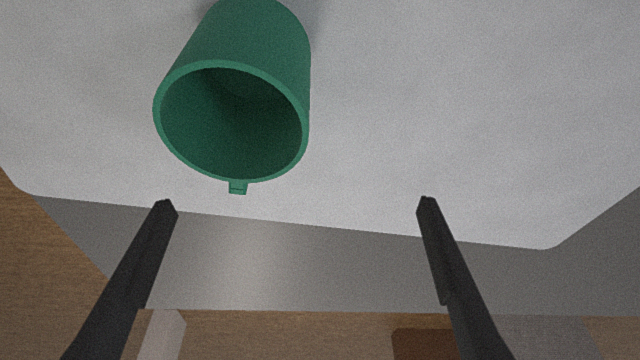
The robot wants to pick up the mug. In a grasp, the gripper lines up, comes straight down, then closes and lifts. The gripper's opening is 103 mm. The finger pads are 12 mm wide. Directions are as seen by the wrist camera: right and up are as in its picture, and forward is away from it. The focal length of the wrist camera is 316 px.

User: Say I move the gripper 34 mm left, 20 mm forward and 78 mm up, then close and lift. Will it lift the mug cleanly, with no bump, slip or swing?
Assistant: No
